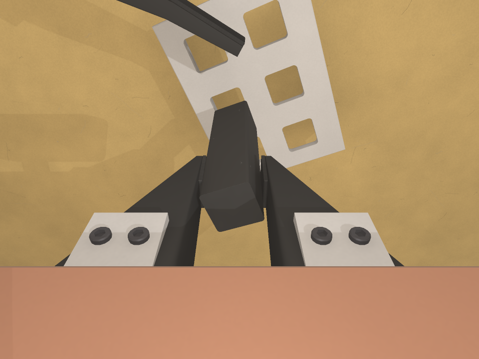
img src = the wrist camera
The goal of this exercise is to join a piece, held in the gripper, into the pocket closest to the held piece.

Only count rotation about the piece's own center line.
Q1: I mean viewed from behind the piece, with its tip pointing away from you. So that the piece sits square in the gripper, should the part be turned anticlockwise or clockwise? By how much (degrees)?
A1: Clockwise, 20°
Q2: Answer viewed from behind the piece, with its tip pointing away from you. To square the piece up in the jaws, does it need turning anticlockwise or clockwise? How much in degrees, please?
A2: Clockwise, 20°
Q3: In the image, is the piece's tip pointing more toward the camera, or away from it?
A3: Away
